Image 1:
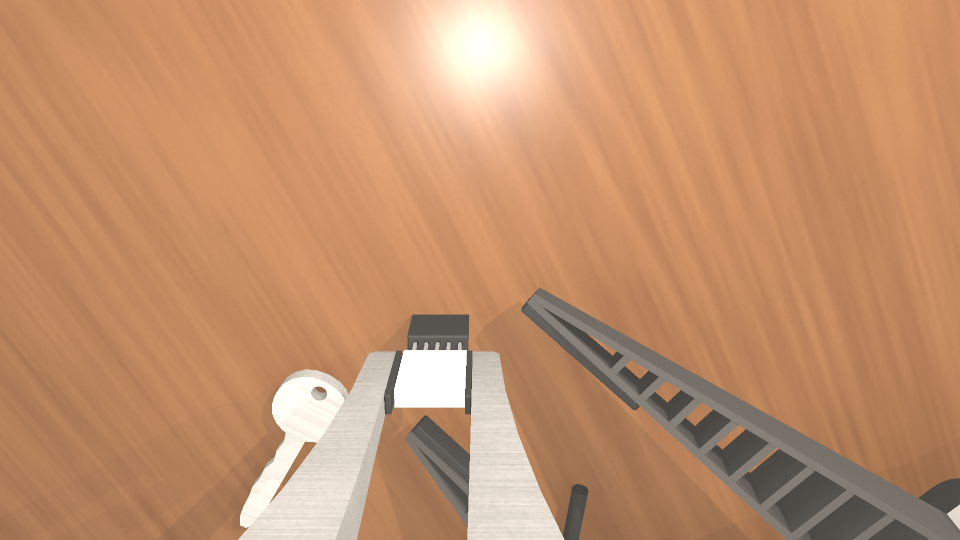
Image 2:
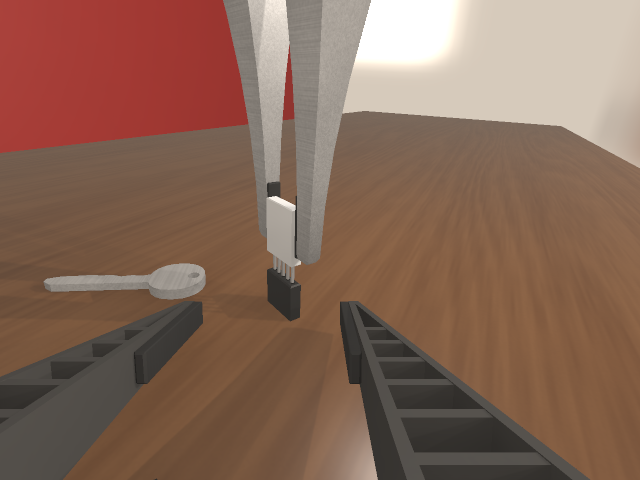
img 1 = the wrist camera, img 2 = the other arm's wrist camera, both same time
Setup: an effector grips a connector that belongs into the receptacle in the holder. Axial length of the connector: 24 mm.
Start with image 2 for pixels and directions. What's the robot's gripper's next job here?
It's lined up and straight, so slide it straight in.
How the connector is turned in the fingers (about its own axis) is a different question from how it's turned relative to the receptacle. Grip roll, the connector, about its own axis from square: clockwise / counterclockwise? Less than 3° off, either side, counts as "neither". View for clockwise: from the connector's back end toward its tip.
neither
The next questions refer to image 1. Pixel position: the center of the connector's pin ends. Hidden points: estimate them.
(437,344)
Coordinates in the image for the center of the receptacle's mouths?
(437,343)
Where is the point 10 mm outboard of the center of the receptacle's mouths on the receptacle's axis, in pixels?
(434,364)
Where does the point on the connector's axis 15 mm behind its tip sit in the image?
(433,376)
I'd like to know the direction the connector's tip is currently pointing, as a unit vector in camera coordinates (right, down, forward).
[0.00, -0.33, 0.94]
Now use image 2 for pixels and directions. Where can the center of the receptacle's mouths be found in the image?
(283,275)
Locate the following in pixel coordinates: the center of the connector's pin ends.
(283,275)
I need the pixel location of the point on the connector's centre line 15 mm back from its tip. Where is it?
(283,231)
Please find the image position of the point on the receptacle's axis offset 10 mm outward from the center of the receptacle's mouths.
(283,247)
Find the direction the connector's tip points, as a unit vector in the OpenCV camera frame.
[-0.05, 0.91, 0.40]
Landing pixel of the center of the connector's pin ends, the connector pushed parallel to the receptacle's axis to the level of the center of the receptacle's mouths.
(283,275)
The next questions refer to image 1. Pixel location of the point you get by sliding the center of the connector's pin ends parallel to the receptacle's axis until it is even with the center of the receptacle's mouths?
(437,343)
